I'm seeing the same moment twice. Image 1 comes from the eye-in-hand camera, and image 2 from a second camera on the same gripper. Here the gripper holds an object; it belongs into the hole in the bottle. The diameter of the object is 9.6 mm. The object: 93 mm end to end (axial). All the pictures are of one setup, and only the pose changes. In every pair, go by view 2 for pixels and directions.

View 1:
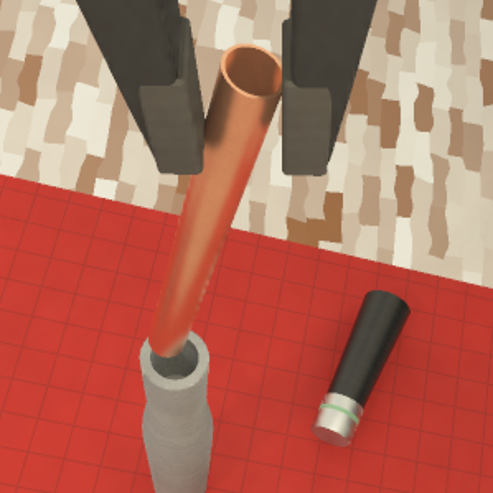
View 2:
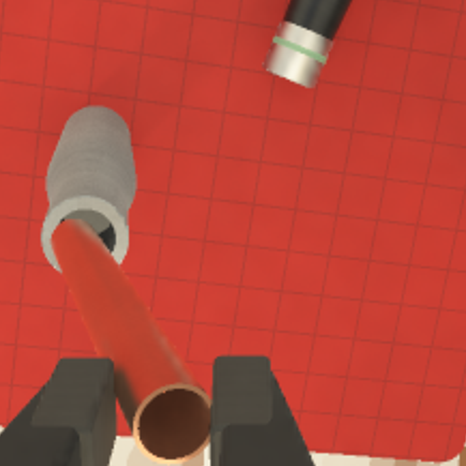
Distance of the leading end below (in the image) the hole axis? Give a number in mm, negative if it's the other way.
-1
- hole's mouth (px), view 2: [85, 238]
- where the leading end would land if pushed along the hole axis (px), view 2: [75, 232]

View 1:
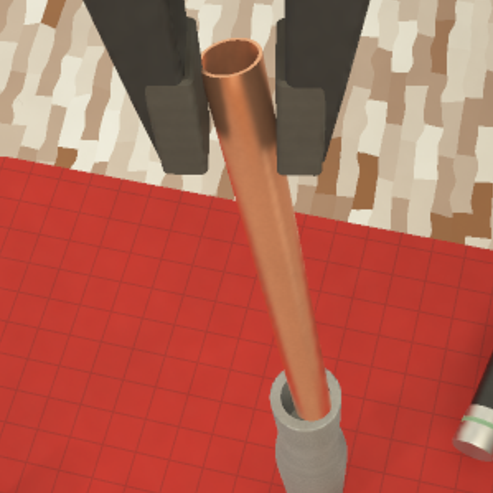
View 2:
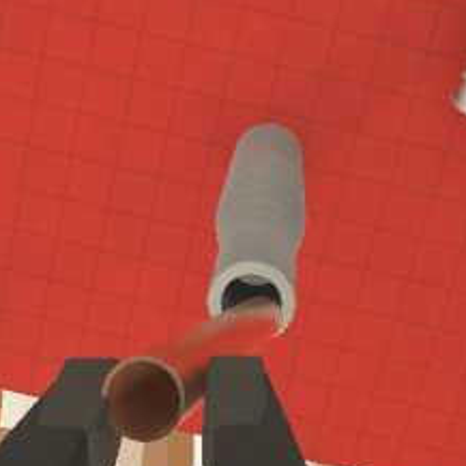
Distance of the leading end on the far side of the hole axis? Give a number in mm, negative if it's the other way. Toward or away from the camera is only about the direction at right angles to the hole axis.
3
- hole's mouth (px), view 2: [251, 303]
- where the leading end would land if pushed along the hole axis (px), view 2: [260, 316]

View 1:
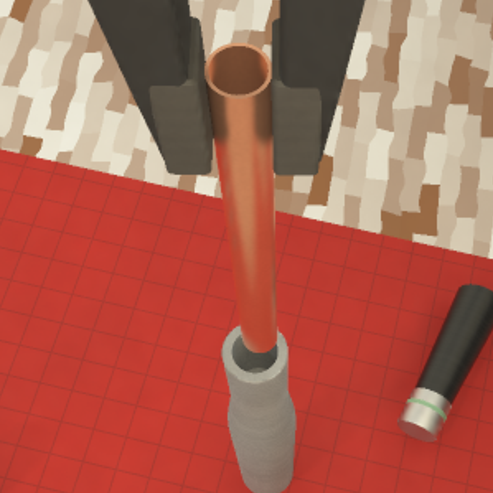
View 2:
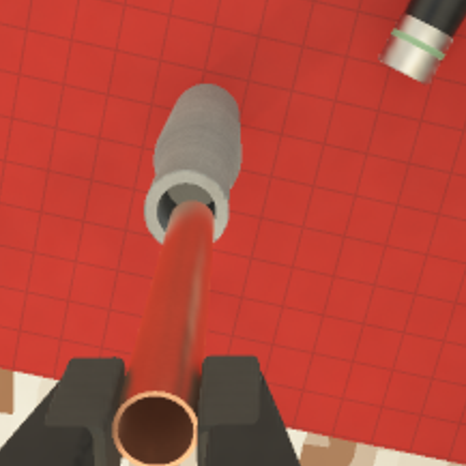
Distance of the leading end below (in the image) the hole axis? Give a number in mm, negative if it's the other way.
0
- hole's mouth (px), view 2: [186, 212]
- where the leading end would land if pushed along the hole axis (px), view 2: [194, 211]
